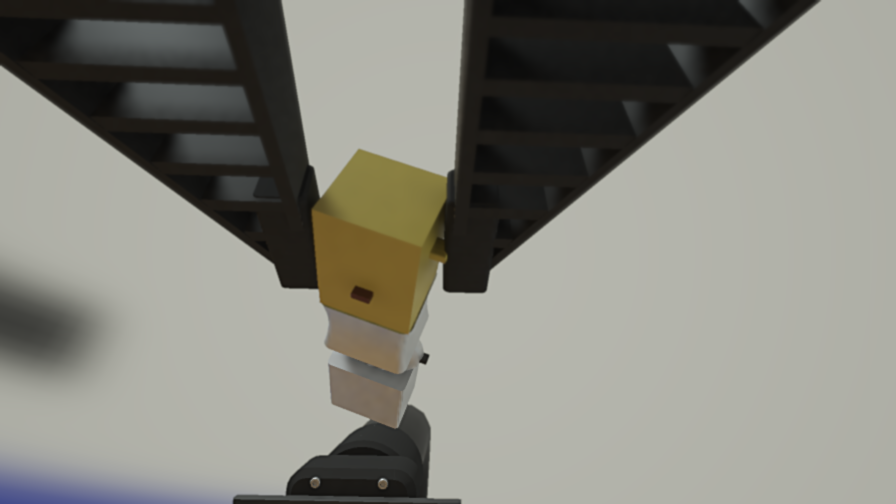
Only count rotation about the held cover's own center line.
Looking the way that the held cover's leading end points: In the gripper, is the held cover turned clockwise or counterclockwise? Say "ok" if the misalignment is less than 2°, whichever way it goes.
Clockwise
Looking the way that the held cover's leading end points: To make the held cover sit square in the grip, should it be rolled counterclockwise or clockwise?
Counterclockwise
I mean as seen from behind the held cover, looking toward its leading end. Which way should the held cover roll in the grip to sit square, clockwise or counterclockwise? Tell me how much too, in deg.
Counterclockwise, 18°
